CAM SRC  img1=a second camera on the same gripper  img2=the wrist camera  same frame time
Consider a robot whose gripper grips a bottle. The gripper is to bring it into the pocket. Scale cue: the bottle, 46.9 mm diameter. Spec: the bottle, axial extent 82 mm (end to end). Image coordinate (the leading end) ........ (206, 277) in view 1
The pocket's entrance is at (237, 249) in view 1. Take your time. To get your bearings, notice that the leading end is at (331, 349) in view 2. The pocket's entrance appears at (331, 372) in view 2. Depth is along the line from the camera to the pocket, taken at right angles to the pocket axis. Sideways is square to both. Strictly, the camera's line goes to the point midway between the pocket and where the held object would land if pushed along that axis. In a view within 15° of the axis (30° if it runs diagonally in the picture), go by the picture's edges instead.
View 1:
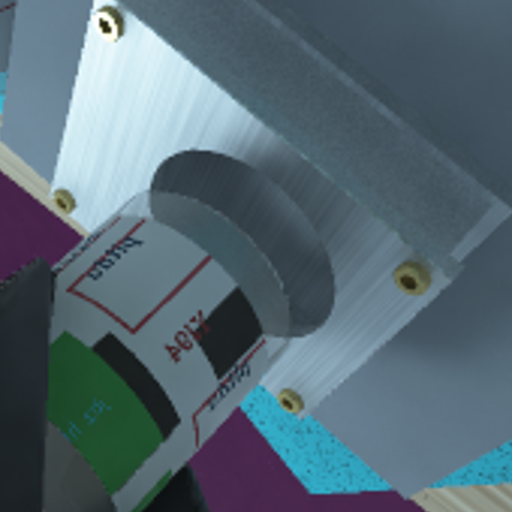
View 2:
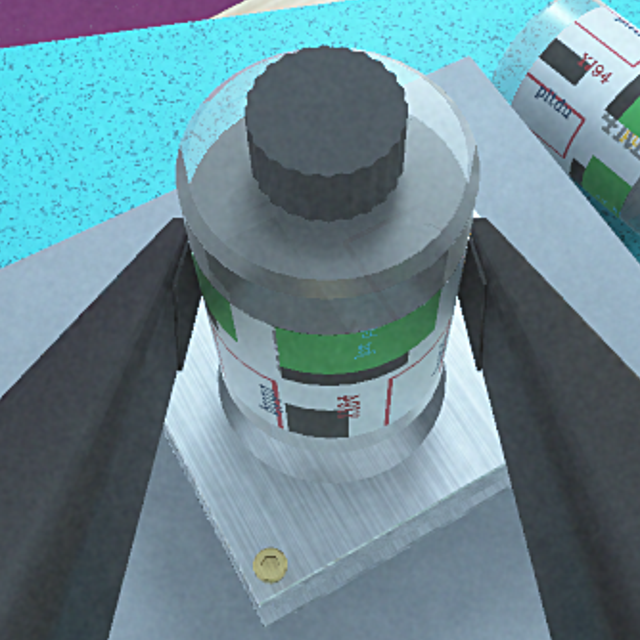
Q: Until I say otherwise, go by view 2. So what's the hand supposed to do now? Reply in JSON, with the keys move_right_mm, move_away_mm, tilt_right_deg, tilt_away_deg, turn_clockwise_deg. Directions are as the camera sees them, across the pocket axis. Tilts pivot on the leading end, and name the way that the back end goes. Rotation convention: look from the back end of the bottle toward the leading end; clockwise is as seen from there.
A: {"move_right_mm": 0.1, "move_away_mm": -0.9, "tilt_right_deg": 1, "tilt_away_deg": 0, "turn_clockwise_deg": 0}
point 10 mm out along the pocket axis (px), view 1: (208, 276)
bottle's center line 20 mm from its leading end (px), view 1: (147, 335)
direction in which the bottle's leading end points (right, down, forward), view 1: [0.66, -0.65, 0.38]
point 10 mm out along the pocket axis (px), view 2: (332, 353)
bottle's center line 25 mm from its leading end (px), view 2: (330, 294)
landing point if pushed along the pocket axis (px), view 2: (331, 368)
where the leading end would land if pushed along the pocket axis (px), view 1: (234, 249)

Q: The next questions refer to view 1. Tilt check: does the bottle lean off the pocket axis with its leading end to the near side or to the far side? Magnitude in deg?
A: 0°
